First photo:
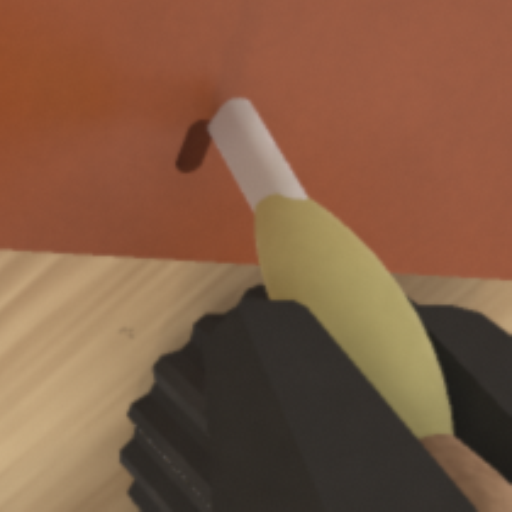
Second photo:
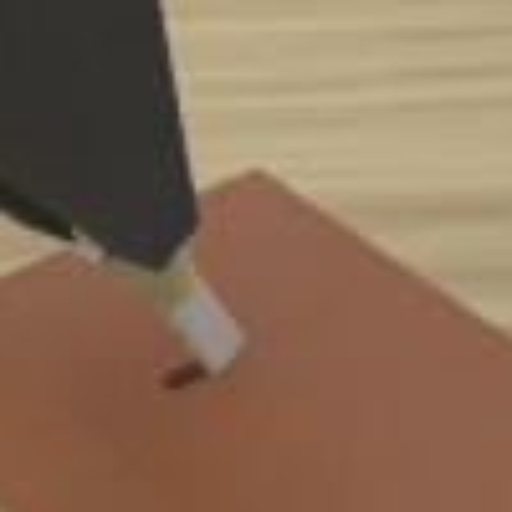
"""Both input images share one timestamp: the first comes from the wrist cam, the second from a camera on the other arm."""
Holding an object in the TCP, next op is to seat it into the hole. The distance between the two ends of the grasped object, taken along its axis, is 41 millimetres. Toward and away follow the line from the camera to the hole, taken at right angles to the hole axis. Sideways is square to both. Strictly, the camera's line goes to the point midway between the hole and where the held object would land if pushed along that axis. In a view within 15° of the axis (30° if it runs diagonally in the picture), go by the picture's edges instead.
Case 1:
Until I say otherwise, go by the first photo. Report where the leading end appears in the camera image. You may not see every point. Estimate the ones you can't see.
(228, 115)
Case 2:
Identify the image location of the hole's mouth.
(195, 146)
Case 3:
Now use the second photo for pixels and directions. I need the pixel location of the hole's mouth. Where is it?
(188, 375)
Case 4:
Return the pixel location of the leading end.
(224, 353)
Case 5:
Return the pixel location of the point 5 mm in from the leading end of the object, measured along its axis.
(191, 309)
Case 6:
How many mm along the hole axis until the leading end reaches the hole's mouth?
1 mm
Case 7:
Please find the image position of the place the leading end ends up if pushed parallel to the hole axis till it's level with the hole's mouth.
(226, 363)
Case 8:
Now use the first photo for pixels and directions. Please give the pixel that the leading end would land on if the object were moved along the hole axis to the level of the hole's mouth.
(218, 108)
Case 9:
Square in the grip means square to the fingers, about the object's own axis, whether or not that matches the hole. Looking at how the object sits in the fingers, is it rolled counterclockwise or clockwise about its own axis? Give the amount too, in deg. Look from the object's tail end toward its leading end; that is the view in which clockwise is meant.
0°
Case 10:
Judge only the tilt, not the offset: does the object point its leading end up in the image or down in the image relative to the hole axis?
Up
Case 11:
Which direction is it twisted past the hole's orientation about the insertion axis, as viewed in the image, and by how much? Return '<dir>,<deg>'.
counterclockwise,10
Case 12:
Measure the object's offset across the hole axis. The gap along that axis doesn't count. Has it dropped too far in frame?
No
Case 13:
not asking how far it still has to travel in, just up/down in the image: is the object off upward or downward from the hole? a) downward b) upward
b
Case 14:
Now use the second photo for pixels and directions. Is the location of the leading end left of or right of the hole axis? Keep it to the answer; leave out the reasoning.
Right
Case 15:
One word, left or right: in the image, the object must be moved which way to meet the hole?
left
